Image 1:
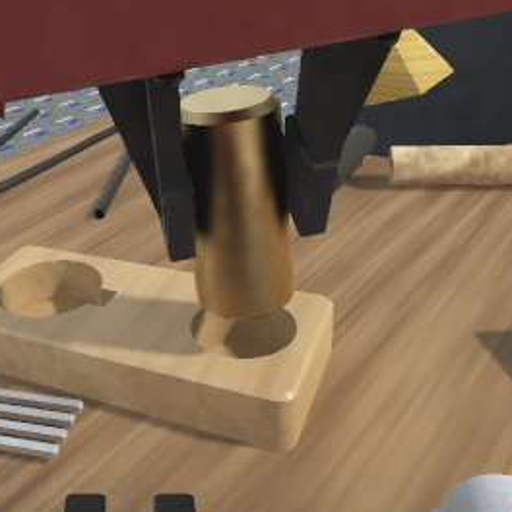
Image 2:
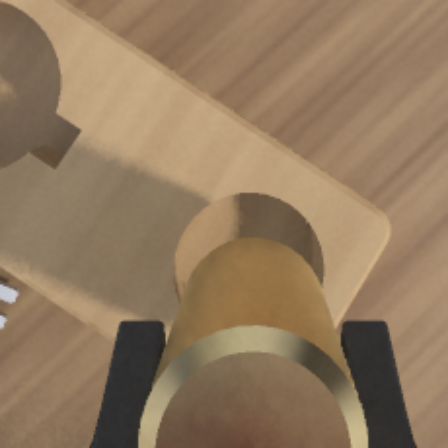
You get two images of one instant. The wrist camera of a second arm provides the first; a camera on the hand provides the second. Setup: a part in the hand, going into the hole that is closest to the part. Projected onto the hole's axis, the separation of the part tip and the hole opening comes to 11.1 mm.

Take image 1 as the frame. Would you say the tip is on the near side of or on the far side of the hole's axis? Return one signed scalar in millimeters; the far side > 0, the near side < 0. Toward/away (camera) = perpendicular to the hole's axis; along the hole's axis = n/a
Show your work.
Image 1: tip at (245, 297), hole at (242, 325)
Image 2: tip at (253, 309), hole at (249, 270)
Let g be the gap along the axis, d the offset away from image 1's camera, and s the offset to the right in image 1
s ≈ 0.9 mm
In image 1 it looks 7.1 mm out along the axis: 0.82 g + 0.57 d = 7.1
In image 2 it looks 6.2 mm out along the axis: 0.24 g - 0.86 d + 0.44 s = 6.2
Solving: g = 11.2 mm, d = -3.6 mm
So: -3.6
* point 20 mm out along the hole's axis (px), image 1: (240, 260)
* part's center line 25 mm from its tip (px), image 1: (236, 209)
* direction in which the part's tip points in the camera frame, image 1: [0.16, 0.91, 0.39]
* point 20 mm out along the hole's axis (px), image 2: (256, 301)
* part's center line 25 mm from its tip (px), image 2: (253, 361)
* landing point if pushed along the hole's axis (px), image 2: (249, 290)
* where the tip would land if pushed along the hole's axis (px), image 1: (246, 333)
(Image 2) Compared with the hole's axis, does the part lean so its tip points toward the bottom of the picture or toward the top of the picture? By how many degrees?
1° down
